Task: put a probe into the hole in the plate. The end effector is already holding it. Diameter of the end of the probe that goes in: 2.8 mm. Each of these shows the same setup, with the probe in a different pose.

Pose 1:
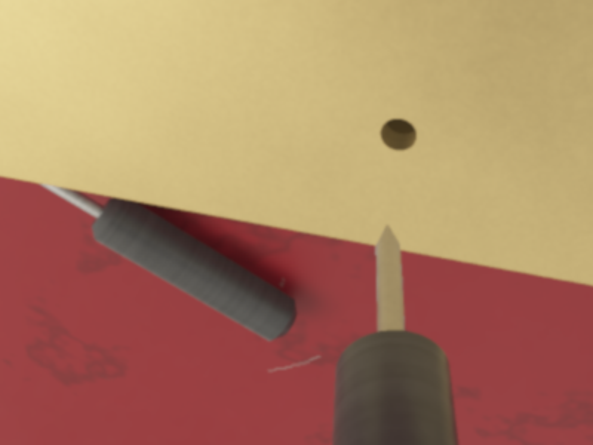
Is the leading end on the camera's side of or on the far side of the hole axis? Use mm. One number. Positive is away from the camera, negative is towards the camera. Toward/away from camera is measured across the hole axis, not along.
1.2
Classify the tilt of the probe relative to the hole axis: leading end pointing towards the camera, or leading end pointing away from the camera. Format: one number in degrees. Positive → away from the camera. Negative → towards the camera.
2
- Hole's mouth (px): (398, 134)
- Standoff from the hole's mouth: 19.8 mm

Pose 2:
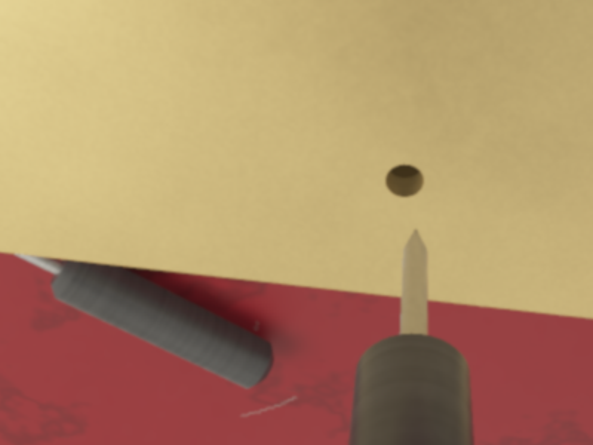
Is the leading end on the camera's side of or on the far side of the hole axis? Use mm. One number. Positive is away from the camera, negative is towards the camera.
-0.2
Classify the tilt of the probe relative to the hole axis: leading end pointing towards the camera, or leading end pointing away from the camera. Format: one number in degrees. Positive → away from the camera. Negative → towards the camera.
0
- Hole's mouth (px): (404, 180)
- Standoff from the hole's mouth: 11.6 mm

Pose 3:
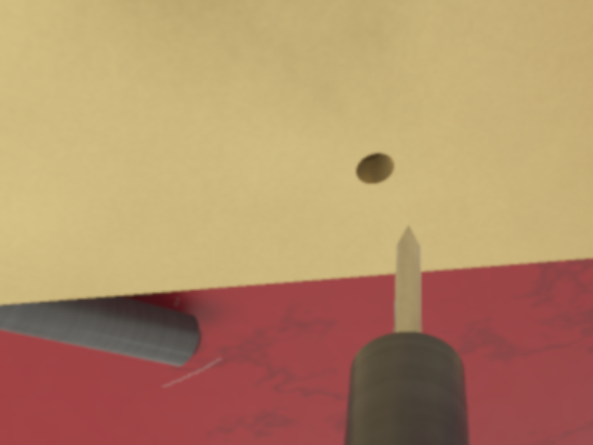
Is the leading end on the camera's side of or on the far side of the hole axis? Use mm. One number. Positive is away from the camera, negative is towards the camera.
0.6
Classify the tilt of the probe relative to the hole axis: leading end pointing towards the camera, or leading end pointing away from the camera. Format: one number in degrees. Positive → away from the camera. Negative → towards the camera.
12
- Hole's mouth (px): (375, 168)
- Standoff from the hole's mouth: 11.3 mm

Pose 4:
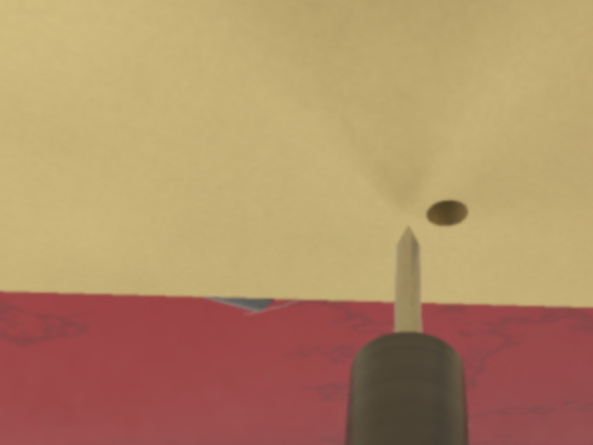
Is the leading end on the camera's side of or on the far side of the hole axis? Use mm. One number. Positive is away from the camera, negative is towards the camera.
0.1
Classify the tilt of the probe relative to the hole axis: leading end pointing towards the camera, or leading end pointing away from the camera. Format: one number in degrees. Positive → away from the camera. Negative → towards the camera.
17
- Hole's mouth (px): (447, 213)
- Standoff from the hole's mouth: 1.4 mm

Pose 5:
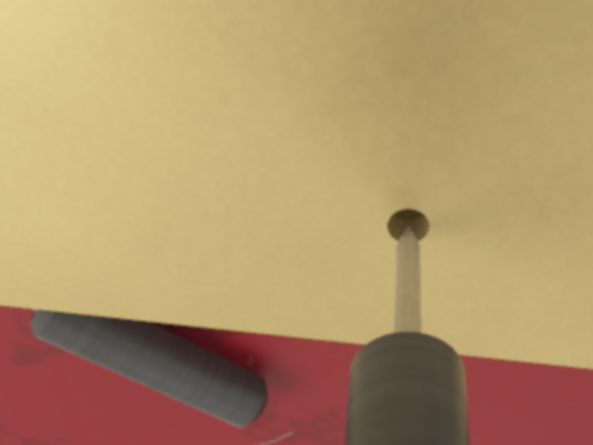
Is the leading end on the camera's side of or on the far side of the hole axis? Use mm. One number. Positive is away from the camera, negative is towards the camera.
0.0
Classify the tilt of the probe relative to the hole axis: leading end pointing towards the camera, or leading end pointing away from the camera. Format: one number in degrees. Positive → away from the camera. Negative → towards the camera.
0
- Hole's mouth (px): (408, 226)
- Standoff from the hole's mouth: 0.1 mm

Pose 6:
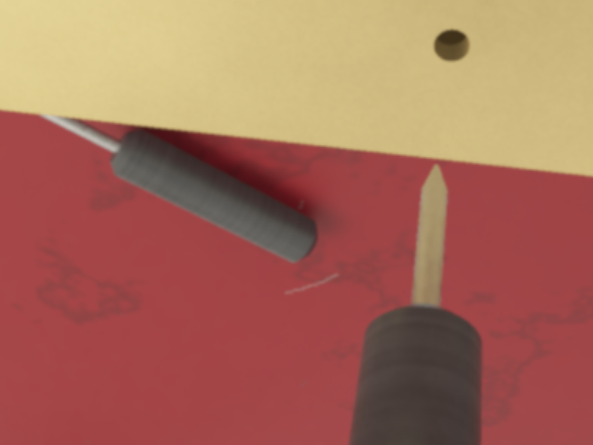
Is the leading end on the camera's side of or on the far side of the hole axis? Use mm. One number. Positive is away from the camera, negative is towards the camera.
-0.6
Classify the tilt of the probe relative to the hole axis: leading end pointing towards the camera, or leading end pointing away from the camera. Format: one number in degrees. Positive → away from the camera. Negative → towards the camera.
-5
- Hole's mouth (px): (451, 45)
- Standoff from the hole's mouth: 28.9 mm

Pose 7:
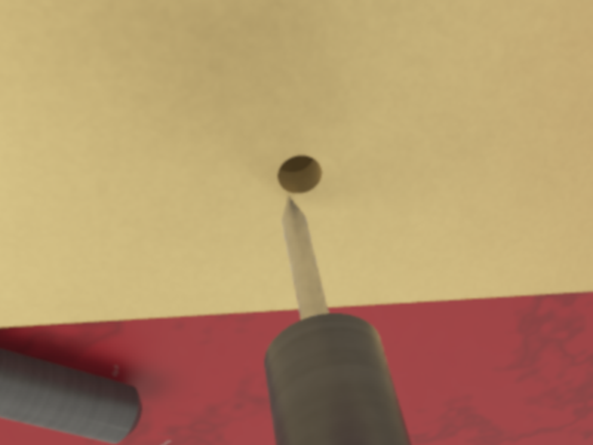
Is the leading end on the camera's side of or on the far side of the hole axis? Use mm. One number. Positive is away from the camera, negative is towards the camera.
2.5
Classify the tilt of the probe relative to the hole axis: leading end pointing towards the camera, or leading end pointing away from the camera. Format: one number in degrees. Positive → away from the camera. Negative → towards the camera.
-4
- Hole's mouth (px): (299, 174)
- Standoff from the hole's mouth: 0.2 mm

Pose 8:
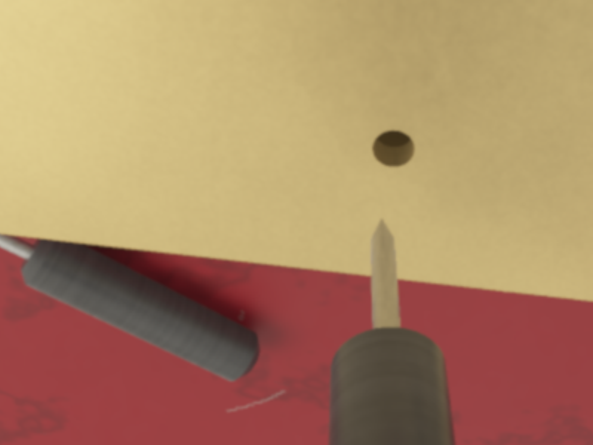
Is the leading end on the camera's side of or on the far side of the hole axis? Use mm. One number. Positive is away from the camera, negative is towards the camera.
6.6
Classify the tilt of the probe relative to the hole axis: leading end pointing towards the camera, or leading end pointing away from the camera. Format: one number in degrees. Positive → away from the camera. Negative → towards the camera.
-1
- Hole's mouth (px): (393, 148)
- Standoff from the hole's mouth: 5.4 mm
